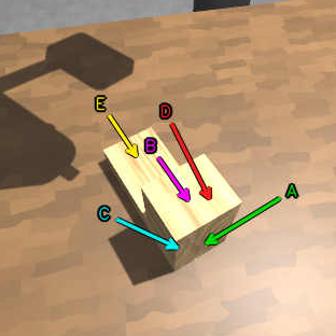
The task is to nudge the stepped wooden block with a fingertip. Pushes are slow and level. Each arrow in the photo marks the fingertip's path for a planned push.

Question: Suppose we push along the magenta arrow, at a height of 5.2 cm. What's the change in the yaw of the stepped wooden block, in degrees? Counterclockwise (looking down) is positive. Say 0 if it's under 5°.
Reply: 0
